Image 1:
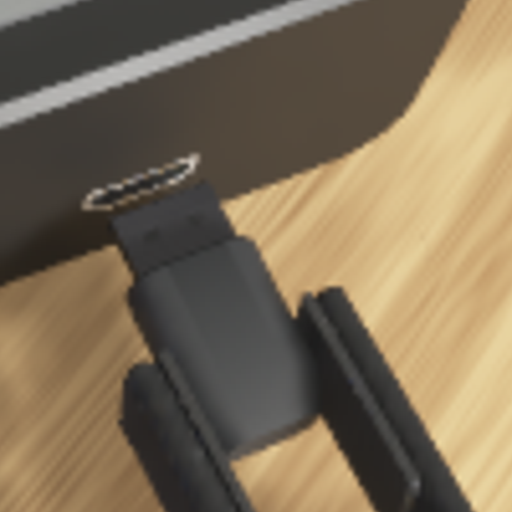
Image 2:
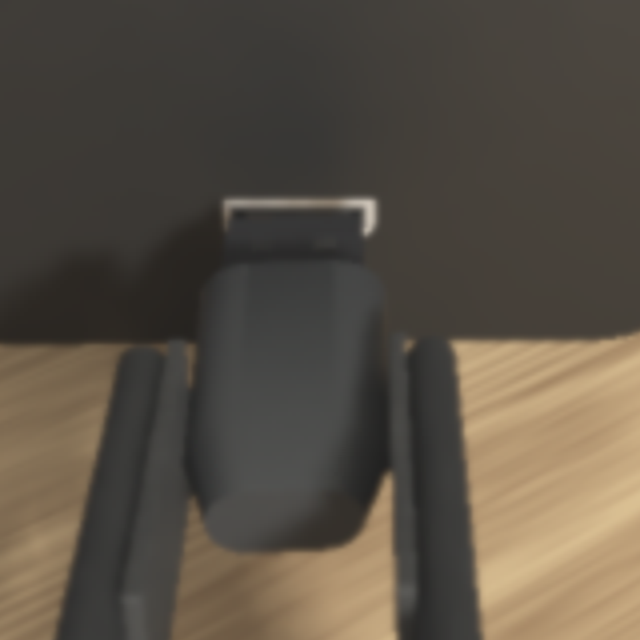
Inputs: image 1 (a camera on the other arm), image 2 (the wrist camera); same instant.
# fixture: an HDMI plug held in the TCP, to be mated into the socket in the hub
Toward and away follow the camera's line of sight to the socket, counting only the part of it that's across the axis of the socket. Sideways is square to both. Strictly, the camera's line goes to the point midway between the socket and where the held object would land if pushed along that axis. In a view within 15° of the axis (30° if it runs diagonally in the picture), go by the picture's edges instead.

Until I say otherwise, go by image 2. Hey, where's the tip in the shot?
[296, 231]
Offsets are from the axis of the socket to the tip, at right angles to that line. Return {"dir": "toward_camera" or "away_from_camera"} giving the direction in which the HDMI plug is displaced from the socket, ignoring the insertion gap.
{"dir": "toward_camera"}
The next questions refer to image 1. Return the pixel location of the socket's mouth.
[138, 186]
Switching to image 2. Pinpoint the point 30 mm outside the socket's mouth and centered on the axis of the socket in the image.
[289, 464]
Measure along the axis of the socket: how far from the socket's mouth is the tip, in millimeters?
4.5 mm
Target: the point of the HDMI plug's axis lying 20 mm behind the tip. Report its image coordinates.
[290, 388]
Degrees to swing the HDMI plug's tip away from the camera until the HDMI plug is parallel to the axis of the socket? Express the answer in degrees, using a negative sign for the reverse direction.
0
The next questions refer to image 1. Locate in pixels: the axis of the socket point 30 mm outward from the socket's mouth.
[239, 389]
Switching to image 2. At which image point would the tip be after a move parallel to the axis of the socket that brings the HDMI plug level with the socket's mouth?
[297, 200]
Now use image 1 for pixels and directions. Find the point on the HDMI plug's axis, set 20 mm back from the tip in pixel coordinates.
[225, 342]
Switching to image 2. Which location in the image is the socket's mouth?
[298, 223]
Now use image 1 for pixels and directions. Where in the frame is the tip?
[157, 205]
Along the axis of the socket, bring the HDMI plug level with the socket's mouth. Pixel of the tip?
[142, 175]
